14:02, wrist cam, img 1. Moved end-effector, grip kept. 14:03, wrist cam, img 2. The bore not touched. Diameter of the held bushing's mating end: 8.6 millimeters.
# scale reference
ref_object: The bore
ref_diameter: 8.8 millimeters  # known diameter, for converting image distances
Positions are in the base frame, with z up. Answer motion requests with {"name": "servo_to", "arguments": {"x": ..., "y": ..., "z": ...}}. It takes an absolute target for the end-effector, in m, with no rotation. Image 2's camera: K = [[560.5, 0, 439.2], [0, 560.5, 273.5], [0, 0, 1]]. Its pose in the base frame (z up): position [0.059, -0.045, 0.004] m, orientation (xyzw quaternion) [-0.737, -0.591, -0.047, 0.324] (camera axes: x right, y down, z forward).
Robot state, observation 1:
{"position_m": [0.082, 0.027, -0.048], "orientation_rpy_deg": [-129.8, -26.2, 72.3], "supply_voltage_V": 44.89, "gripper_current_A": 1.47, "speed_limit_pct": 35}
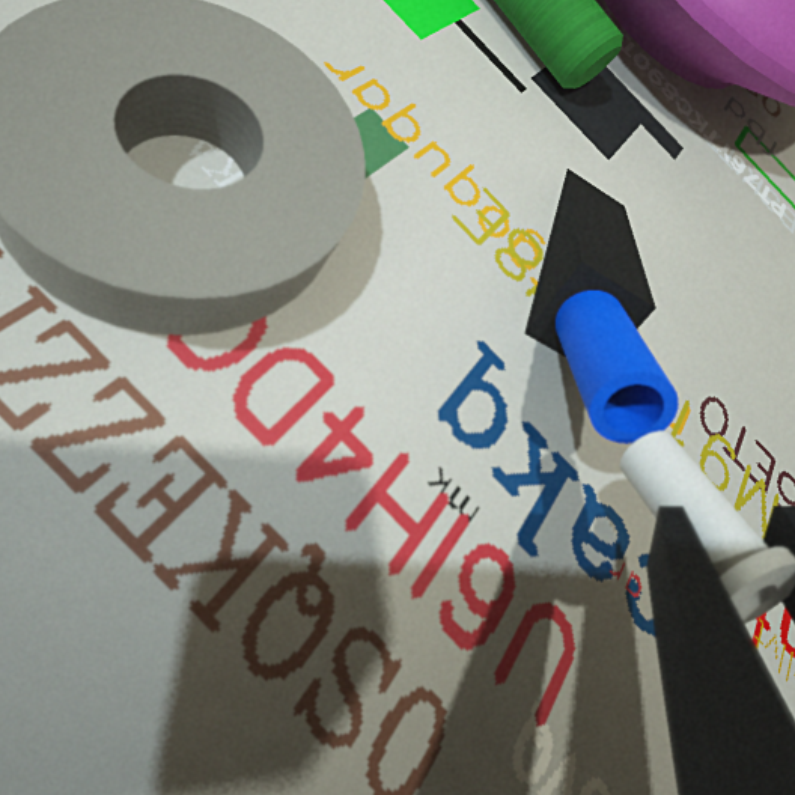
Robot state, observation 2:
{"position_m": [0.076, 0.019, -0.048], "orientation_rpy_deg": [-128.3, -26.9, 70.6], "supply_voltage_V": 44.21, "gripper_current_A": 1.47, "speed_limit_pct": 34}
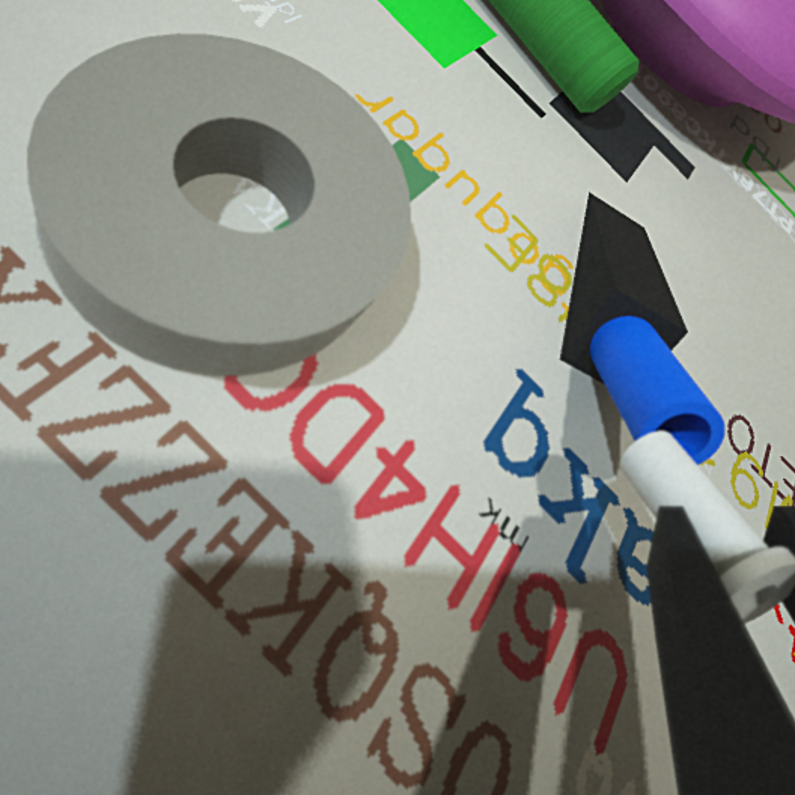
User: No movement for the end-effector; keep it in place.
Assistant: {"name": "servo_to", "arguments": {"x": 0.076, "y": 0.019, "z": -0.048}}

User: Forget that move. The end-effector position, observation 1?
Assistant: [0.082, 0.027, -0.048]
